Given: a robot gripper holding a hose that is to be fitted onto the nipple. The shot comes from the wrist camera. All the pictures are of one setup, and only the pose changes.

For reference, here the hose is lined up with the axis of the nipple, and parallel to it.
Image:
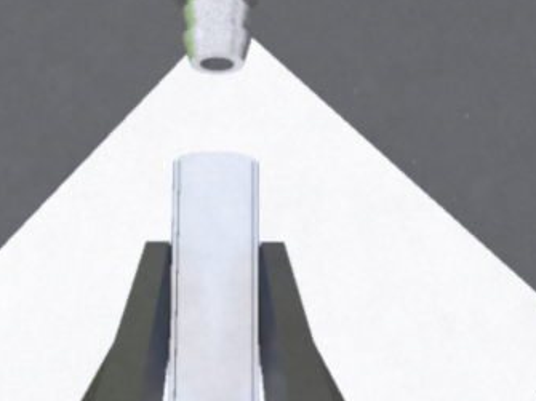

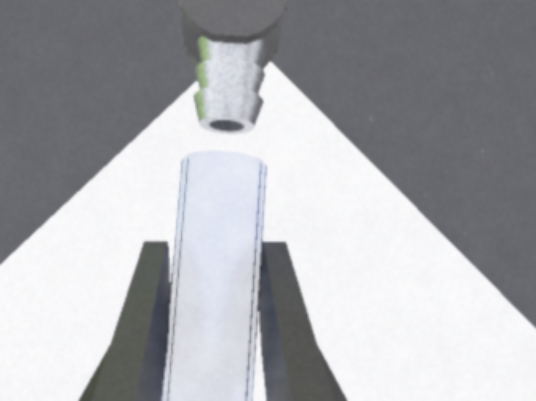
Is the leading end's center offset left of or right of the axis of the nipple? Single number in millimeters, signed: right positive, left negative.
0
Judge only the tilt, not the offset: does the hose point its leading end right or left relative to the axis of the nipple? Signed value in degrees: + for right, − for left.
0
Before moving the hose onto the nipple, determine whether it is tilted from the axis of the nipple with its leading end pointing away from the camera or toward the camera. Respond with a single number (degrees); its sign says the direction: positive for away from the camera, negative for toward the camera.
0
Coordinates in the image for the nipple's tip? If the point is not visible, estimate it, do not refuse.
[226, 125]

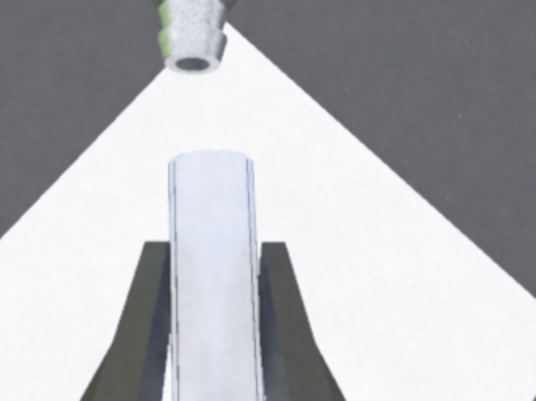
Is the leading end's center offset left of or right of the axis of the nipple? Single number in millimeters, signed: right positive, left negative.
4
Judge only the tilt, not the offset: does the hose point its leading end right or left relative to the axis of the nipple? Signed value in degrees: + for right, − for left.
-2
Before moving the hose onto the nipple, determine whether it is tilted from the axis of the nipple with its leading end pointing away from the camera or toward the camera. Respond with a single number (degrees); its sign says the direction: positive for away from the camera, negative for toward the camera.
3
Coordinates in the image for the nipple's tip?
[192, 64]

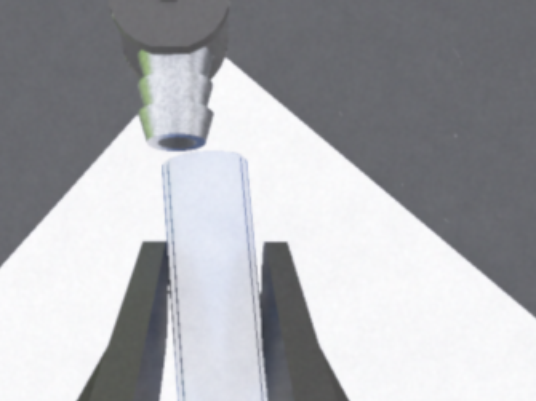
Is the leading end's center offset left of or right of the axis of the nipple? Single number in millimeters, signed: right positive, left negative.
5
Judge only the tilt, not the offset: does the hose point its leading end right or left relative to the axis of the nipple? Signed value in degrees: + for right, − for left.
-3
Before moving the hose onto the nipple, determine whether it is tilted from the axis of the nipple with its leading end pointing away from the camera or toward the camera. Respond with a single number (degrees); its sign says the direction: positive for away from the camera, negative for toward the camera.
1
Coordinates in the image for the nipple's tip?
[176, 143]

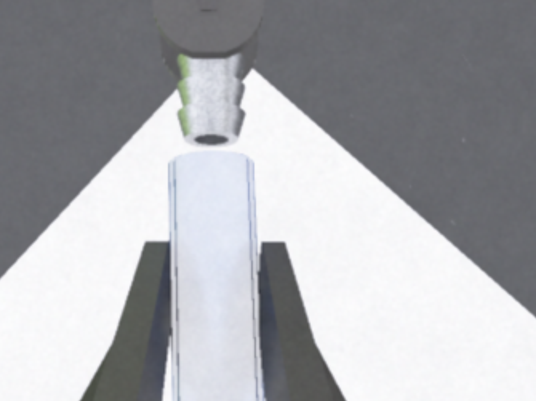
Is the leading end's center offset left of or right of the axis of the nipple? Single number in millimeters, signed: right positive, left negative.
0
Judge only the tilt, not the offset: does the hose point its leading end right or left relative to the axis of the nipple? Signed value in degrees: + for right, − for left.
-2
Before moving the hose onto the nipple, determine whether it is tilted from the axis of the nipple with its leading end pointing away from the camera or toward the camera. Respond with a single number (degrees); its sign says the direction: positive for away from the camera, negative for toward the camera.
1
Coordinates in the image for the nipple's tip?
[211, 139]
